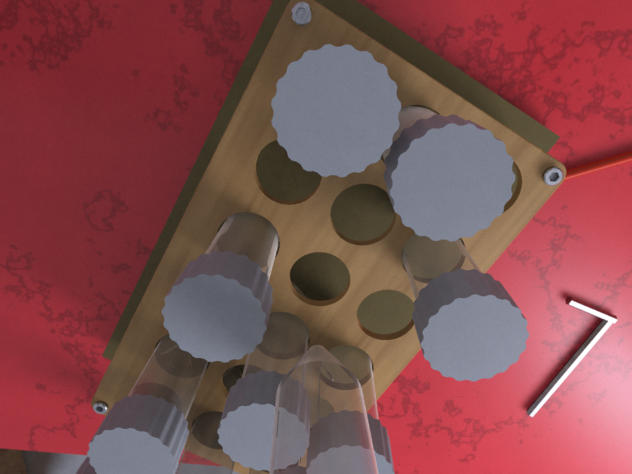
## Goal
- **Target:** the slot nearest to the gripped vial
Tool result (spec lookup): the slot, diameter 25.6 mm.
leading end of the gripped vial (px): [317, 352]
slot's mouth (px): [319, 279]
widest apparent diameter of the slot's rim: 61 px
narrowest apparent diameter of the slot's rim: 54 px
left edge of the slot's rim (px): [288, 278]
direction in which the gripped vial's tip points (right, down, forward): [-0.03, -0.32, 0.95]
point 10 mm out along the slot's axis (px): [318, 292]
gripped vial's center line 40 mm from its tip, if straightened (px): [311, 459]
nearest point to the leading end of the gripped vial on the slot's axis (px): [315, 346]
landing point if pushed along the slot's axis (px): [320, 285]
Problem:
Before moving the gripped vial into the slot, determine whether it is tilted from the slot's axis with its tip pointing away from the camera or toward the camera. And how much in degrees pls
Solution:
away, 4.7°
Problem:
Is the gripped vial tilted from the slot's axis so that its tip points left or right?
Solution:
left
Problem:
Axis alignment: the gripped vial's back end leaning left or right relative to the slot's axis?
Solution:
right
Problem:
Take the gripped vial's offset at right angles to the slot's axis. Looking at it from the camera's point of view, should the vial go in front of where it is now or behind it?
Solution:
front
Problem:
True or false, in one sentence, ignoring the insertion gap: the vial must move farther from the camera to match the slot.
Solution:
False, it must not move farther from the camera.
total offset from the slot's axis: 2.7 mm
